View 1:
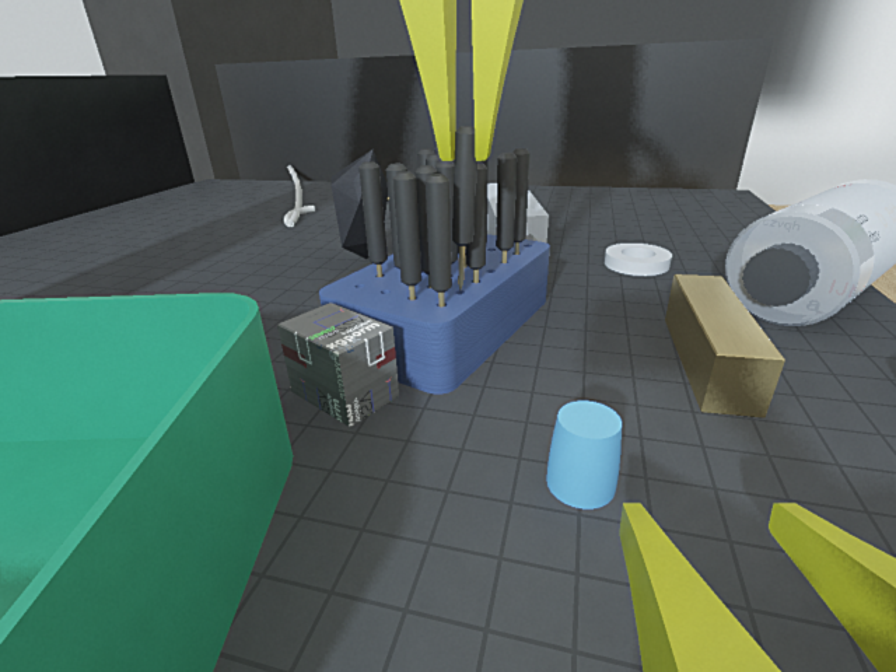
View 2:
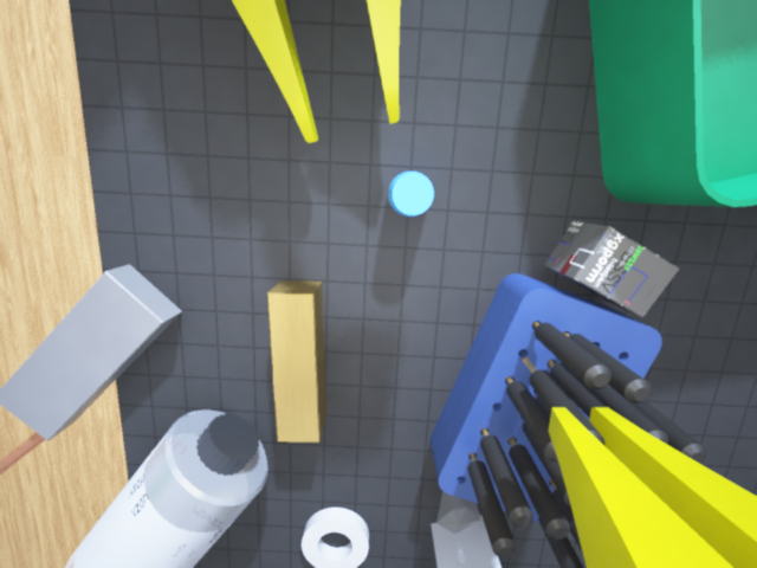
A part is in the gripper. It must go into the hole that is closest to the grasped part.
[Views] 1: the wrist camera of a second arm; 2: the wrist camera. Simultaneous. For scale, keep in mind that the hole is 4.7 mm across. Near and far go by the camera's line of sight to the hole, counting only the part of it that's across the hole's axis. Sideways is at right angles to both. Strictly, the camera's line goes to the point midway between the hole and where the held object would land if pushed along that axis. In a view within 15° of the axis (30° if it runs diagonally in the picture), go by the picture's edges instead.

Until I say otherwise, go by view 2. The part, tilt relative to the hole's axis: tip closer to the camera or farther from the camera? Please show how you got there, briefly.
Tip at (523,356)
30 mm back along its center line: (545,386)
If it were straight, that would be at (550,388)
The difference has a component of 3.7 px closer to the camera
At about 2.22 px/mm, that's 3.7 / 2.22 = 1.7 mm
Its back end leans asin(1.7 / 30) = 3° that way, so its tip points farther from the camera
Answer: farther
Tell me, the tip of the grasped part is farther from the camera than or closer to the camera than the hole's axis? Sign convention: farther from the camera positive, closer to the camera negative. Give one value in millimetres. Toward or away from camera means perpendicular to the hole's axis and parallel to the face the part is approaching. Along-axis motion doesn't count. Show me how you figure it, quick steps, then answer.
View 2: tip at (523,356), hole at (523,353)
View 1: tip at (460,290), hole at (459,292)
Let g be the gap along the axis, d the offset away from view 2's camera, and s the offset to the right in view 2
s ≈ -1.0 mm
In view 2 it looks 1.1 mm out along the axis: 0.52 g + 0.86 d = 1.1
In view 1 it looks 0.7 mm out along the axis: 0.92 g + 0.33 d - 0.2 s = 0.7
Solving: g = 0.1 mm, d = 1.2 mm
Answer: 1.2
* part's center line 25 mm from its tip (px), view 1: (462,237)
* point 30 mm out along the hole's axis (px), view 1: (458,226)
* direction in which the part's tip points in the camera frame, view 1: [-0.02, 0.86, 0.50]
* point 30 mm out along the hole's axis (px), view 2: (550,384)
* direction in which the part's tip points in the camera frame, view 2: [0.07, -0.21, 0.97]
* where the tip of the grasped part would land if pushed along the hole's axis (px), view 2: (522,356)
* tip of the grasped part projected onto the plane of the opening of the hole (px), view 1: (460,291)
